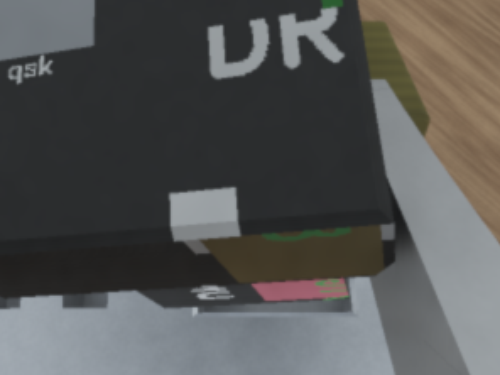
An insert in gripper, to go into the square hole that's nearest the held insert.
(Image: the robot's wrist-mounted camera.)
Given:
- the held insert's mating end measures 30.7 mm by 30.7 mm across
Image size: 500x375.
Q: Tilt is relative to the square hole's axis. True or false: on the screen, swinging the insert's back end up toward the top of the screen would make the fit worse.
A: True
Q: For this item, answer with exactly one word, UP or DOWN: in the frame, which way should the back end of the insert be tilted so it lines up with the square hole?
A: DOWN
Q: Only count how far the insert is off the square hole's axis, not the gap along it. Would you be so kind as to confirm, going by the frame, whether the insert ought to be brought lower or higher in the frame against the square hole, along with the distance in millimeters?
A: Higher, 2.4 mm
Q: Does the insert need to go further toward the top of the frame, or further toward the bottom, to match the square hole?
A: Further toward the top
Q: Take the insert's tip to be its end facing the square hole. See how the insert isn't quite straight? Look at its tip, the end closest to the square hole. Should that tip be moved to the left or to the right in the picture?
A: Left
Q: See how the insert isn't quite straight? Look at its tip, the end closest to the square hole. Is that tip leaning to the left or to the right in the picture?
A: Right
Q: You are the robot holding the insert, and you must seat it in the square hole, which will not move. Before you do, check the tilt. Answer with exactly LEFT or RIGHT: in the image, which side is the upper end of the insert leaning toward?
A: LEFT
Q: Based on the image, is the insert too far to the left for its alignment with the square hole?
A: Yes
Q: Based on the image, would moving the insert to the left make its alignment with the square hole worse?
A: Yes
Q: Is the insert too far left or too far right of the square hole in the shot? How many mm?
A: Left, 3.5 mm
